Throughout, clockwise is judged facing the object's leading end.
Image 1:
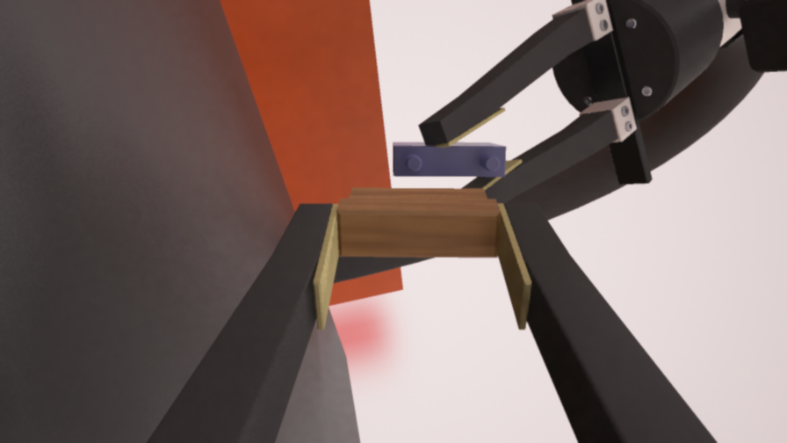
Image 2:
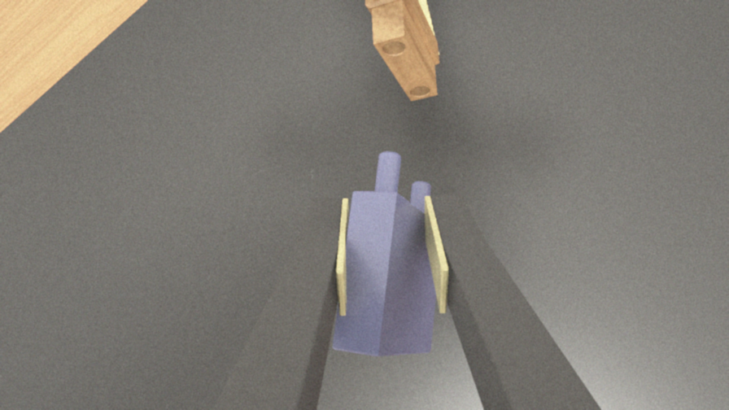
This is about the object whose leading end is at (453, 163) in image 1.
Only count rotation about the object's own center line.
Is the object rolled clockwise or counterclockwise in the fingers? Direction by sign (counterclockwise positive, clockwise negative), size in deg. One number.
-22
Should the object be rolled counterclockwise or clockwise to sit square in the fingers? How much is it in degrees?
counterclockwise, 22 degrees
